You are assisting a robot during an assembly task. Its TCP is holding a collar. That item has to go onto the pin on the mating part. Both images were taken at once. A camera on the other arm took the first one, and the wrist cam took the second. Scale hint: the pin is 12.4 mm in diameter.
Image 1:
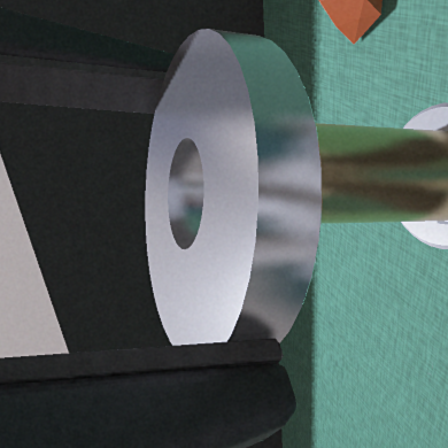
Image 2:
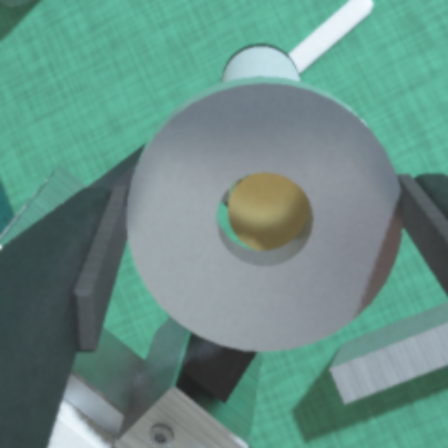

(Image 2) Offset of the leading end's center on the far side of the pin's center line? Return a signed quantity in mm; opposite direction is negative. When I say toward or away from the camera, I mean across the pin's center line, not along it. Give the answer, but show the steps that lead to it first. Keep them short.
Image 2: leading end at (262, 206), pin at (270, 211)
Image 1: leading end at (231, 194), pin at (283, 173)
Let g be the gap along the axis, d the offset away from image 2's camera, and s the offset to the right in image 2
s ≈ -1.1 mm
In image 2 it looks -0.8 mm out along the axis: 0.3 g + 0.95 d + 0.01 s = -0.8
In image 1 it looks 5.9 mm out along the axis: 0.85 g - 0.39 d + 0.36 s = 5.9
Solving: g = 6.1 mm, d = -2.8 mm
=> -2.8

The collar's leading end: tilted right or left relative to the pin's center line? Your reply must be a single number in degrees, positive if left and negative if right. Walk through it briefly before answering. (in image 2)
Leading end at (262, 206)
10 mm back along its center line: (266, 229)
If it were straight, that would be at (263, 229)
The difference has a component of 2.9 px right
At about 7.83 px/mm, that's 2.9 / 7.83 = 0.4 mm
Its tail end leans asin(0.4 / 10) = 2° that way, so its leading end points left
=> +2
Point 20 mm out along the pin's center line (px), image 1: (120, 170)
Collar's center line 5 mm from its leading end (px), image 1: (192, 193)
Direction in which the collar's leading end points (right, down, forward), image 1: [0.95, 0.04, 0.29]
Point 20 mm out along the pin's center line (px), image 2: (274, 261)
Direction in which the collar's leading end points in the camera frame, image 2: [0.01, -0.12, 0.99]
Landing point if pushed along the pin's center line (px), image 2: (261, 193)
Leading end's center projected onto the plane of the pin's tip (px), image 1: (277, 194)

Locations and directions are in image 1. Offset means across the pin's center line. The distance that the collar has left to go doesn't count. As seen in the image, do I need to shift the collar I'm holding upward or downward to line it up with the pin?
upward

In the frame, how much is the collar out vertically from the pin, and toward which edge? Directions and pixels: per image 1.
2.7 mm, toward the bottom edge
